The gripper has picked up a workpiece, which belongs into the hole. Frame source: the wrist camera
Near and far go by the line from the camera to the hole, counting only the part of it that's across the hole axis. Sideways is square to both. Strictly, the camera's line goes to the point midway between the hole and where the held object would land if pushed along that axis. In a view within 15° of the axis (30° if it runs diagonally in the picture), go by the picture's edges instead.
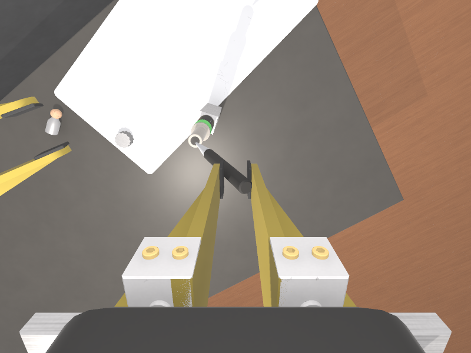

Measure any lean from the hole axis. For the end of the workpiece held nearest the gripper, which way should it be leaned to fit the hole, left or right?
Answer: left
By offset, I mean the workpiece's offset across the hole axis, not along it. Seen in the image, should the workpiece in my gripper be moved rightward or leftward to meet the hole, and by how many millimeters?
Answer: Leftward, 2.2 mm
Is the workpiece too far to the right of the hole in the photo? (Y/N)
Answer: Y
